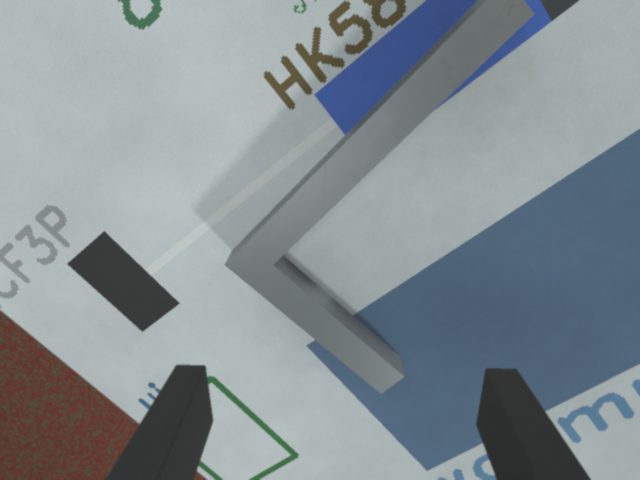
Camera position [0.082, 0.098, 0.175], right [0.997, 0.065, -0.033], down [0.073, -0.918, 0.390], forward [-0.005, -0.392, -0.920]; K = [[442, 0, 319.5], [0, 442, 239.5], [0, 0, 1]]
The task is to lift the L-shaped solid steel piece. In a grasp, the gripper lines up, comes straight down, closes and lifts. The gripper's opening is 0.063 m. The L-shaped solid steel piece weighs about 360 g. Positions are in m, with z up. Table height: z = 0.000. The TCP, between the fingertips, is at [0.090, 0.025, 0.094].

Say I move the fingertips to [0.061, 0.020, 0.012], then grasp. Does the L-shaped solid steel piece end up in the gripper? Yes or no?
Yes

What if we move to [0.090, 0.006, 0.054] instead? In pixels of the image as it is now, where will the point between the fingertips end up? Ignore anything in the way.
[336, 353]

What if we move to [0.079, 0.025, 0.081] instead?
[303, 356]

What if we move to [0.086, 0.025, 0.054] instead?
[330, 304]
